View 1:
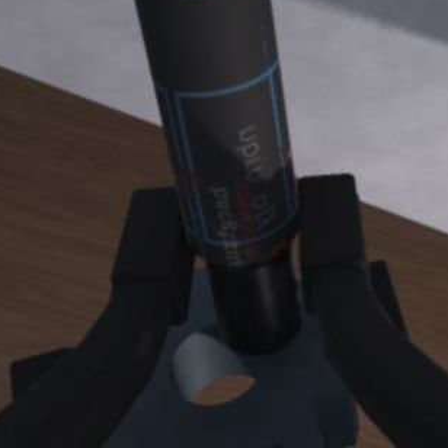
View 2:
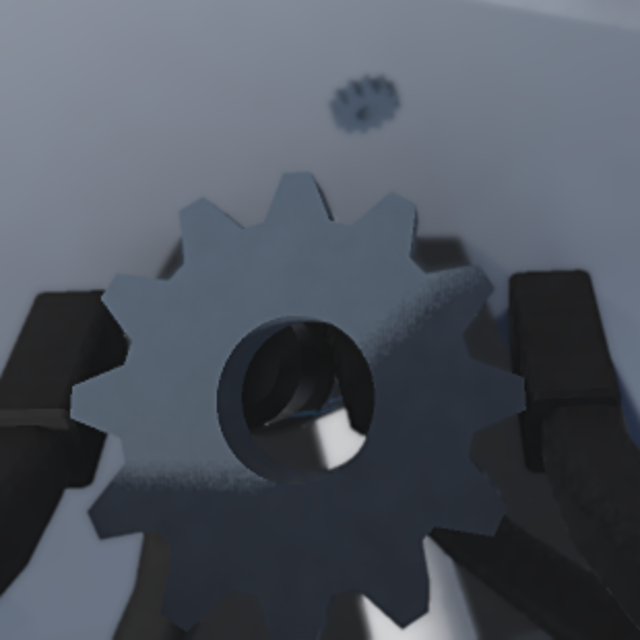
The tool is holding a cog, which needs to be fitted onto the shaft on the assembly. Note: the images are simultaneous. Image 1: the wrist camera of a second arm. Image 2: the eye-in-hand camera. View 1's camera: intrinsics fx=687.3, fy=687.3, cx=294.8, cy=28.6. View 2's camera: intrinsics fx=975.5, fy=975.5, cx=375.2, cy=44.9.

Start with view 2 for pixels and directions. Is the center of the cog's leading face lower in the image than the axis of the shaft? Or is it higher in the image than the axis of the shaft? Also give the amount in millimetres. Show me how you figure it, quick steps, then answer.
Leading end at x=311, y=394, shaft at x=236, y=363
Gap along the axis ≈ 0.2 mm
Pushed straight on, it lands at x=311, y=394
Its miss has a component of 30.5 px toward the bottom of the picture
Scale that way ≈ 10.56 px/mm
Offset = 30.5 / 10.56 = 2.9 mm
Final answer: Lower, 2.9 mm

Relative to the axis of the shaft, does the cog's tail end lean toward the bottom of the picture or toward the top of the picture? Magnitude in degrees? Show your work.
Leading end at x=311, y=394
10 mm back along its center line: x=297, y=397
If it were straight, that would be at x=297, y=397
The difference has a component of 0.0 px toward the top of the picture
At about 11.87 px/mm, that's 0.0 / 11.87 = 0.0 mm
Its tail end leans asin(0.0 / 10) = 0° that way
Final answer: 0°

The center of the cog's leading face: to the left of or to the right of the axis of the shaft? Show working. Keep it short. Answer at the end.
Leading end at x=311, y=394, shaft at x=236, y=363
Gap along the axis ≈ 0.2 mm
Pushed straight on, it lands at x=311, y=394
Its miss has a component of 76.4 px to the right
Scale that way ≈ 9.91 px/mm
Offset = 76.4 / 9.91 = 7.7 mm
Final answer: Right
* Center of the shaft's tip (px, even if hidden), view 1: x=262, y=330
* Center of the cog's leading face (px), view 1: x=217, y=361
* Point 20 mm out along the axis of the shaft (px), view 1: x=278, y=418
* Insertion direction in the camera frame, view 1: [-0.11, -0.91, -0.41]
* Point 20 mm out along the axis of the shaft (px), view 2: x=187, y=362
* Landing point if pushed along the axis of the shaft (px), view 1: x=217, y=360

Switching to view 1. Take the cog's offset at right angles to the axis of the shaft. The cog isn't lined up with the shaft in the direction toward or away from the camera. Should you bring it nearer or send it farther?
Farther

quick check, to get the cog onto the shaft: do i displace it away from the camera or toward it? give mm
away from the camera, 3.3 mm
